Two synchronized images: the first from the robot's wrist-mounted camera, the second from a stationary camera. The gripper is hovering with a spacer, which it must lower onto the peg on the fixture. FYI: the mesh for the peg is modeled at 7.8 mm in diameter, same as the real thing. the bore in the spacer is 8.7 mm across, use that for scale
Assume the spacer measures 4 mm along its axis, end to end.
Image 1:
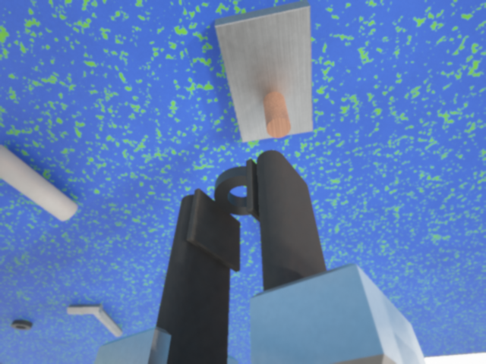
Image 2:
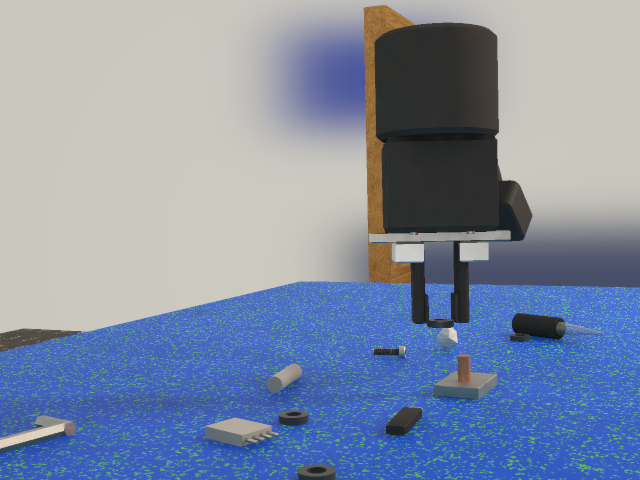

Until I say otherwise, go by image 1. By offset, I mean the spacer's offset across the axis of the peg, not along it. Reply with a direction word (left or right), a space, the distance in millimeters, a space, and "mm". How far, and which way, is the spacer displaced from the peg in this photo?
left 13 mm
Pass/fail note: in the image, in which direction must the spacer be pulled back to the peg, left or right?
Right
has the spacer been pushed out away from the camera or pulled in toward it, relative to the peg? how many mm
pushed out away from the camera, 6 mm
